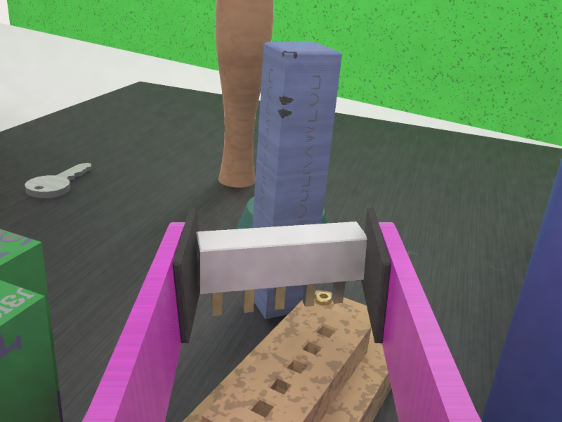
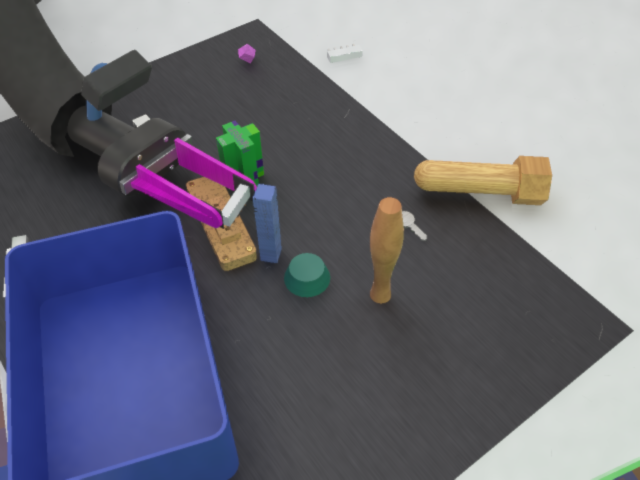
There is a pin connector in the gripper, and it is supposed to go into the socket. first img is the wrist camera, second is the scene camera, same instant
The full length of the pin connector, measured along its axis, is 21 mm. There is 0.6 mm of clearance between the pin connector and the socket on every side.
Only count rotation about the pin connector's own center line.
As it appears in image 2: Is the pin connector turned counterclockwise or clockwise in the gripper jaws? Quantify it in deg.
14 deg counterclockwise

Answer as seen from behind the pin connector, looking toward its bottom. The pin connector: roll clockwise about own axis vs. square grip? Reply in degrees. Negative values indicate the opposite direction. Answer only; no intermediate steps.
-14

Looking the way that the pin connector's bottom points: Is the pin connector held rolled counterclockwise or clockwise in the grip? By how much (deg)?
14 deg counterclockwise

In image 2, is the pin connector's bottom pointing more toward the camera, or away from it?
away
